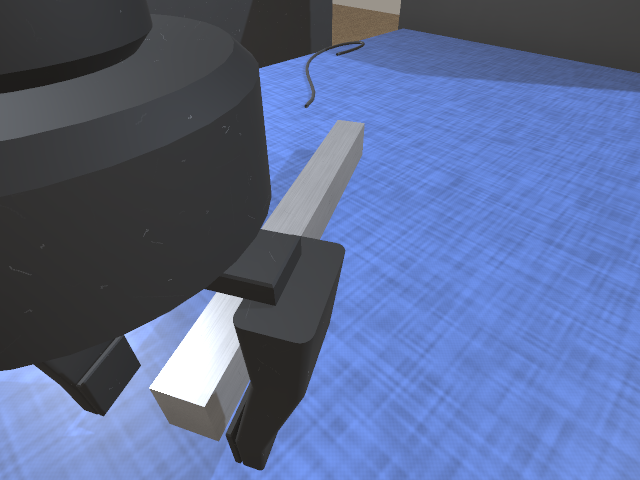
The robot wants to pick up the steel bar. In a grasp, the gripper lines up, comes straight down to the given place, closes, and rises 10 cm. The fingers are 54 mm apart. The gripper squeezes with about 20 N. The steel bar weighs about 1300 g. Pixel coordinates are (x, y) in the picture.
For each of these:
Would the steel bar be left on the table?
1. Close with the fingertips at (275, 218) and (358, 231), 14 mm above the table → No
